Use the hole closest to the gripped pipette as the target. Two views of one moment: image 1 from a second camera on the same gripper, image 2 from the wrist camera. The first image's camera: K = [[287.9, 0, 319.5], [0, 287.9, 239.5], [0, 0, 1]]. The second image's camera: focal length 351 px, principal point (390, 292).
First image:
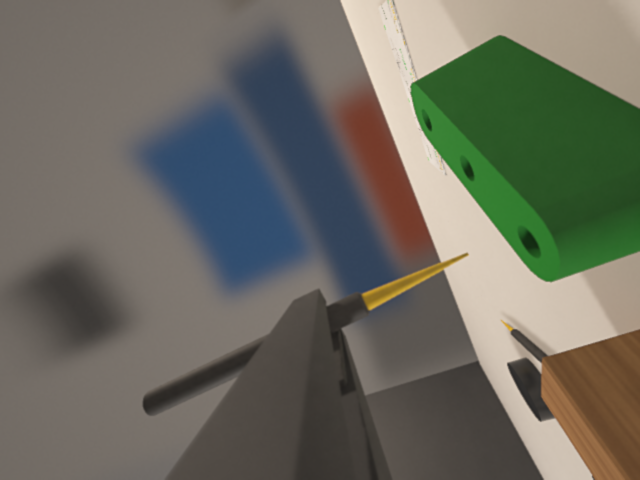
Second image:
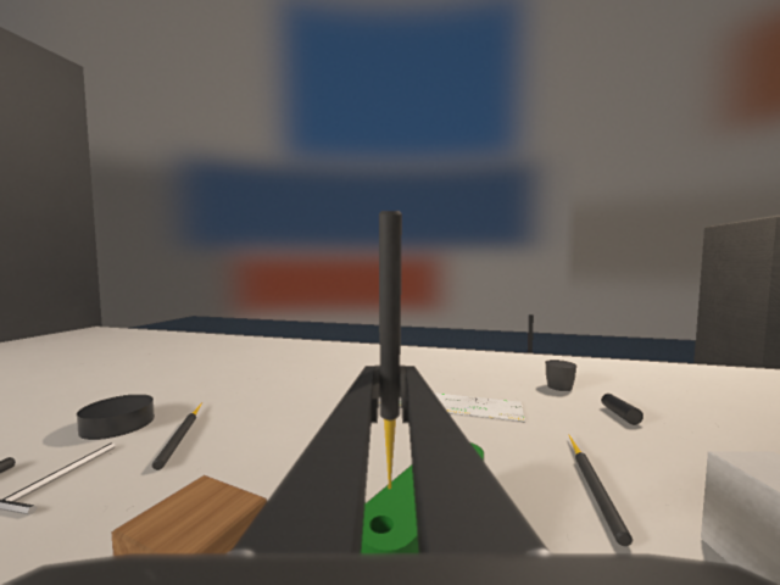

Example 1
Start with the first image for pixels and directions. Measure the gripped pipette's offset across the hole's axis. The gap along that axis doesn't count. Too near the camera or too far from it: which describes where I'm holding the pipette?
Too near the camera.

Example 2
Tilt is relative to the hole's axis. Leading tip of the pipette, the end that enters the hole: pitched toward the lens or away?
Away

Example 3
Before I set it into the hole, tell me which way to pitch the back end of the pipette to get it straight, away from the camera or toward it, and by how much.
Away from the camera by 8°

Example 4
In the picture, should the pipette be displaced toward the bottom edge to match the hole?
Yes

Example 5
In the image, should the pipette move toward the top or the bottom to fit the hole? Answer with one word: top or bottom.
bottom

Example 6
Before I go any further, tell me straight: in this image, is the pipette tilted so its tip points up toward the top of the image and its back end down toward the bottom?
Yes

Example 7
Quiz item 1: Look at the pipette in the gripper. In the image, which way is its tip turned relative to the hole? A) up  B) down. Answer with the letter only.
A

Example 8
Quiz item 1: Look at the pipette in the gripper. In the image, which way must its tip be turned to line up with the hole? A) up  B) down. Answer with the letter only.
B
